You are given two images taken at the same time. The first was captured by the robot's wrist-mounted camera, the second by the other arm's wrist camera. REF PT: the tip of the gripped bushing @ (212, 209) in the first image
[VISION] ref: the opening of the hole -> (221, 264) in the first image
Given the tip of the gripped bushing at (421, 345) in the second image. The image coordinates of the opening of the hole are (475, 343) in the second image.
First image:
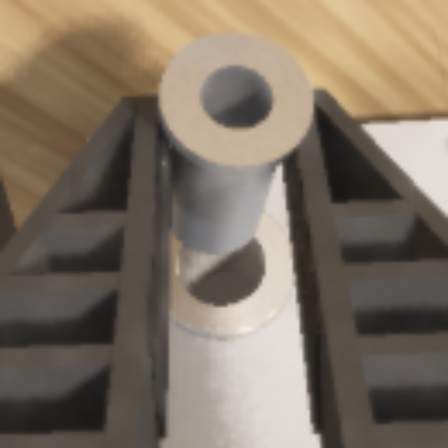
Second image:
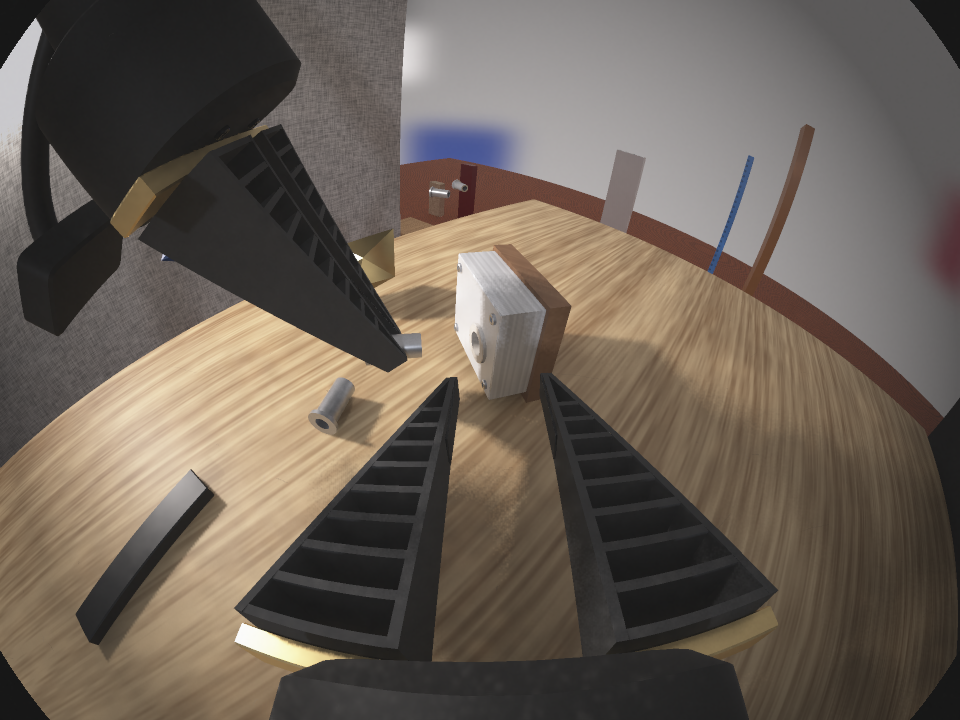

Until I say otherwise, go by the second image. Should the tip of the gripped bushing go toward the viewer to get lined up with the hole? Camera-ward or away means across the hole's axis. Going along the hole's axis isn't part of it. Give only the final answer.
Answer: No

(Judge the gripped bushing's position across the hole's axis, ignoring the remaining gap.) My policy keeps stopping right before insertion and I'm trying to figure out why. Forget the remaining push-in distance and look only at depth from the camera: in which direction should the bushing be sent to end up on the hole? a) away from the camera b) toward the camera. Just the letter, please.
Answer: a

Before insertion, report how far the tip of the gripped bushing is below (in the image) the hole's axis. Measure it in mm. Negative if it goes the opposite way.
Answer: -3.3

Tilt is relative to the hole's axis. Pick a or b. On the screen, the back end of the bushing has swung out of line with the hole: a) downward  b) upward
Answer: b
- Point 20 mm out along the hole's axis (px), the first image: (212, 198)
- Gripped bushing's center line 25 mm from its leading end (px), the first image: (236, 97)
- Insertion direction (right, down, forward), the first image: [0.09, 0.53, 0.84]
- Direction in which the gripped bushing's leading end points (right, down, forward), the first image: [-0.06, 0.54, 0.84]
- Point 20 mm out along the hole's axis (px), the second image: (434, 350)
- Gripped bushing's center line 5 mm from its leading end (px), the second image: (410, 345)
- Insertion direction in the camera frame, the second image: [0.94, -0.17, 0.30]
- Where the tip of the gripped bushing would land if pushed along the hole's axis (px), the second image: (476, 336)
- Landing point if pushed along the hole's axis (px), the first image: (223, 294)

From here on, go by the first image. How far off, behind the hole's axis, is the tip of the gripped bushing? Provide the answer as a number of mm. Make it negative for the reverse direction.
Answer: -4.2

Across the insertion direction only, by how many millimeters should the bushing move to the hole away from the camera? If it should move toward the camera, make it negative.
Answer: +4.2 mm
